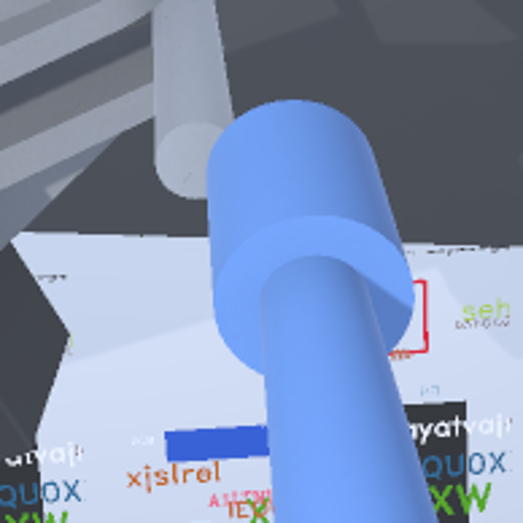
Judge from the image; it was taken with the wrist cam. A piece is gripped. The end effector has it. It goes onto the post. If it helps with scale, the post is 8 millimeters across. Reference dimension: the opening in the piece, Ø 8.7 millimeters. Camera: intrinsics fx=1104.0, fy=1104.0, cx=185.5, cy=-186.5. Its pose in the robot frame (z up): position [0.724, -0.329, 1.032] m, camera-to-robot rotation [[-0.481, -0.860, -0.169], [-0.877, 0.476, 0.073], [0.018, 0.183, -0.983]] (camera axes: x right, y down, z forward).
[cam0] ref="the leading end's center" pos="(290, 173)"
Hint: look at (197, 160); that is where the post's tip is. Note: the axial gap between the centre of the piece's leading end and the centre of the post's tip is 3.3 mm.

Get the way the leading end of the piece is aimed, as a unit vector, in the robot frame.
[0.08, -0.04, -1.00]
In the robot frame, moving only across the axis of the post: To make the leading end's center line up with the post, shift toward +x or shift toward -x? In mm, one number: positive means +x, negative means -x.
3.7
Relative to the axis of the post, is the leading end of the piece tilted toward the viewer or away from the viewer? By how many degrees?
3° toward
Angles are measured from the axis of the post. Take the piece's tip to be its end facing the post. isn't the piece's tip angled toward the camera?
yes
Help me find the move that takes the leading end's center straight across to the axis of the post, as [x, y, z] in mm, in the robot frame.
[3.7, 7.6, 0.2]
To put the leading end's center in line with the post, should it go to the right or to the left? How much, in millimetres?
8.4 mm left
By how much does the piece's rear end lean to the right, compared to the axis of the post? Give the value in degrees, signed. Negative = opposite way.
-2
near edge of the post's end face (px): (190, 122)
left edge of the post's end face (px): (155, 167)
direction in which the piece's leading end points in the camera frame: [-0.02, -0.27, 0.96]
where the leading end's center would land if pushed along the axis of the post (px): (285, 155)
